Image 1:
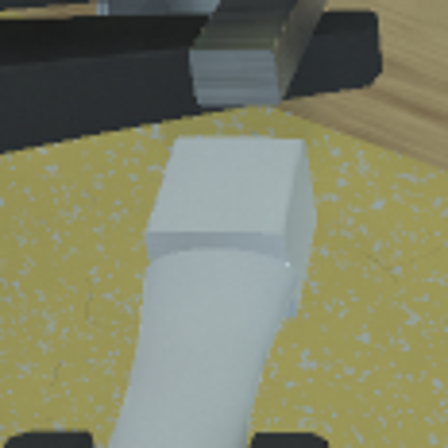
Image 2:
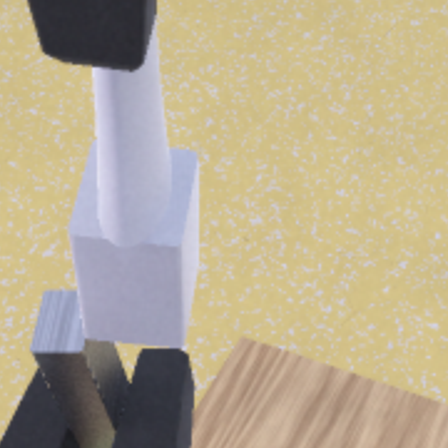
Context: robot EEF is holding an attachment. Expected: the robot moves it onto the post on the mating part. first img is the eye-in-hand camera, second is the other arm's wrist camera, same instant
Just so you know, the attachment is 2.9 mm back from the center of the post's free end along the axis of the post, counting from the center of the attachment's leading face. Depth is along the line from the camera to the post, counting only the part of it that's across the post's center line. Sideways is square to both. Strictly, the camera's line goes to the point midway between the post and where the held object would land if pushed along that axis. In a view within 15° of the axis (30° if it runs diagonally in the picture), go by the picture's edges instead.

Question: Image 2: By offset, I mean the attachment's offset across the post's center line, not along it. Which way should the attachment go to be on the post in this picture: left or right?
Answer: left

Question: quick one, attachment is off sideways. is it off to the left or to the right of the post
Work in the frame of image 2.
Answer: to the right

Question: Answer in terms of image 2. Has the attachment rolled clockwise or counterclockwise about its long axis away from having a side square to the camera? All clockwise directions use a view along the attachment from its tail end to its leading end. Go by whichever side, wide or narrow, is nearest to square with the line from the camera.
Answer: clockwise

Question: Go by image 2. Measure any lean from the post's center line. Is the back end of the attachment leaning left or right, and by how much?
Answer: Right, 9°
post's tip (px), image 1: (234, 78)
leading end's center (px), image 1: (247, 179)
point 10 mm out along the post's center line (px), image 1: (209, 125)
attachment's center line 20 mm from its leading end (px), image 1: (211, 316)
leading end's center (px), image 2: (143, 298)
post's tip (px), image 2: (63, 320)
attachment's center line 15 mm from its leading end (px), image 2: (135, 186)
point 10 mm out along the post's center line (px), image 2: (34, 254)
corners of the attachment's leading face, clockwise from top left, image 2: (105, 248), (200, 258), (184, 351), (82, 340)
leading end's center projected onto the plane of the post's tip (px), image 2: (149, 316)
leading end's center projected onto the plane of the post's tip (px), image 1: (254, 165)

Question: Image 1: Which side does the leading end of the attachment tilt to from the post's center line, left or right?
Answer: left

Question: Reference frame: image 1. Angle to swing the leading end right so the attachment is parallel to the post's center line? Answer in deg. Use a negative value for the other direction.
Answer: +6
